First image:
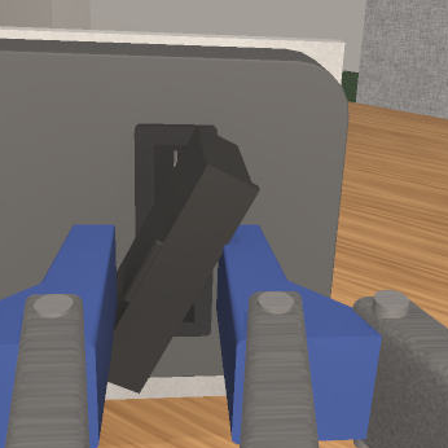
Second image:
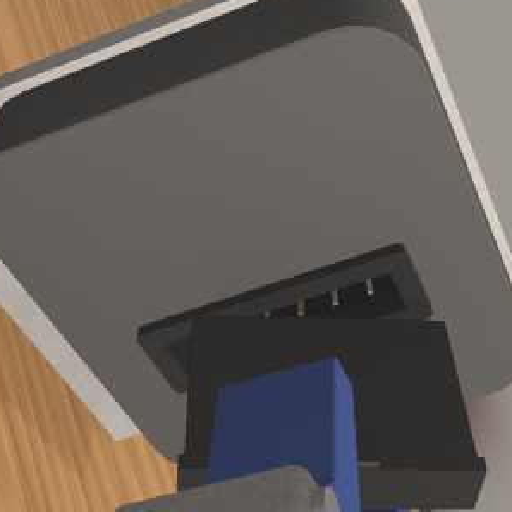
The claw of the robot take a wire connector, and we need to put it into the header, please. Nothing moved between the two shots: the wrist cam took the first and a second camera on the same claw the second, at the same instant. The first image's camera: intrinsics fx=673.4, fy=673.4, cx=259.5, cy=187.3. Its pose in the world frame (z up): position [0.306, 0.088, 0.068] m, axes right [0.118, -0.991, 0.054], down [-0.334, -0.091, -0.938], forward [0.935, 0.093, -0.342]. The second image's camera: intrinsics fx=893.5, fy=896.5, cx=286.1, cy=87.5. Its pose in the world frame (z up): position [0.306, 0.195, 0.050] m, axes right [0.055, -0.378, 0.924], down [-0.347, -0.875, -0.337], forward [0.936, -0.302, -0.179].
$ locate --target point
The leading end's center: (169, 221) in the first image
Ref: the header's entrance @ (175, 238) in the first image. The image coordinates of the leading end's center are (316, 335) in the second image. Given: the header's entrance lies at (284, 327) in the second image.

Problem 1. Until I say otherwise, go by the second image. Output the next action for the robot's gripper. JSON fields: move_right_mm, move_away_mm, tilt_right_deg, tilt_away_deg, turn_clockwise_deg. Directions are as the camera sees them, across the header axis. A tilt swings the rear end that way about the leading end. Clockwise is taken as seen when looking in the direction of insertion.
{"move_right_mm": -5.0, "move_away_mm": 3.1, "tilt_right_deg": 0, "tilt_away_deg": -1, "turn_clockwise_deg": -27}
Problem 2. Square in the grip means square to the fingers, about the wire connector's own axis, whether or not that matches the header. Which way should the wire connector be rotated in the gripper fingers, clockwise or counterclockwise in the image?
Counterclockwise
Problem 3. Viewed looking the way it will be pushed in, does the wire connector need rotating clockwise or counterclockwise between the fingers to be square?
counterclockwise
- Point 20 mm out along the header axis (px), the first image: (175, 285)
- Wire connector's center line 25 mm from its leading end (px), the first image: (171, 283)
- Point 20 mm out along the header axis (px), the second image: (289, 434)
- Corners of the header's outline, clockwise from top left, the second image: (163, 344), (390, 272), (407, 308), (186, 377)
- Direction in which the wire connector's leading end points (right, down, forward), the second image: [-0.04, -0.56, 0.83]
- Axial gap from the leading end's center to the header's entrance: 4.8 mm
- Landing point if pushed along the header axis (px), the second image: (314, 311)
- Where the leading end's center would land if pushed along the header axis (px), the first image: (169, 211)
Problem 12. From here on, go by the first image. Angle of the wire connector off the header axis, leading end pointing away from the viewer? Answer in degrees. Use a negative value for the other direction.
0
